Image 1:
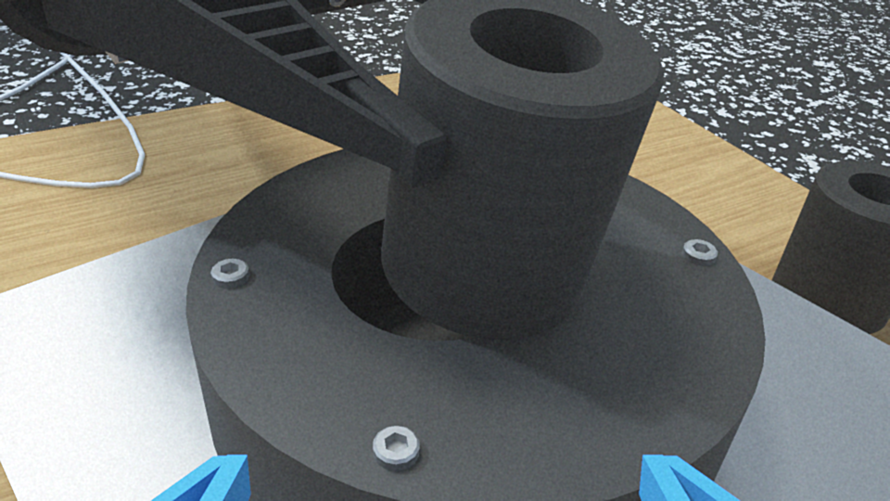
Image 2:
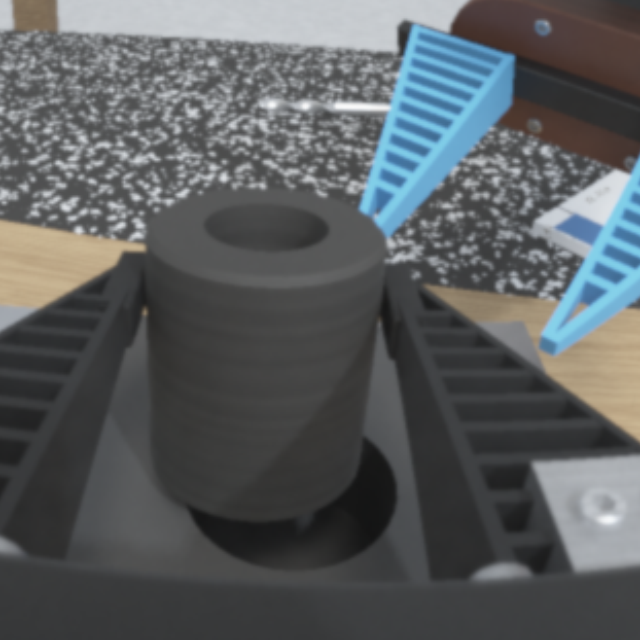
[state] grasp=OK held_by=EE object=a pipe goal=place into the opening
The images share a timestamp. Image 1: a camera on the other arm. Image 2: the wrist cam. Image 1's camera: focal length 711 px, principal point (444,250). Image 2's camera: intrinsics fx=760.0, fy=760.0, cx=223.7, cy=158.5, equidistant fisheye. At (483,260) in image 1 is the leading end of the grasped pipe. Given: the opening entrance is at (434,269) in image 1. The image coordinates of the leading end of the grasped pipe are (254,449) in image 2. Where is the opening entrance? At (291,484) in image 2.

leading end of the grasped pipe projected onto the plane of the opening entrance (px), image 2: (254,459)

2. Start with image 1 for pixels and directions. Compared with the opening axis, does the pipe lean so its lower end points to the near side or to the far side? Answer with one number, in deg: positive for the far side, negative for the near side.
6

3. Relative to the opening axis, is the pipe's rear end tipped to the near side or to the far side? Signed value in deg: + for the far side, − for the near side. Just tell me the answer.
-6
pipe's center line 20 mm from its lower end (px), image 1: (503,177)
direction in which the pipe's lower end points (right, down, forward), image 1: [-0.14, 0.73, 0.67]
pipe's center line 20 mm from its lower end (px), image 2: (259,362)
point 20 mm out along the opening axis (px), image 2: (299,408)
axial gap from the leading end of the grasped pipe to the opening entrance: 2.8 mm
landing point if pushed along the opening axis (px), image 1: (482,271)

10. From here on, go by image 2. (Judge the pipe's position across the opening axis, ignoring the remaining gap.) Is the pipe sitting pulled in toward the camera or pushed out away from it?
Pushed out away from the camera, 5.7 mm.

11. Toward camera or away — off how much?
5.7 mm away from the camera.
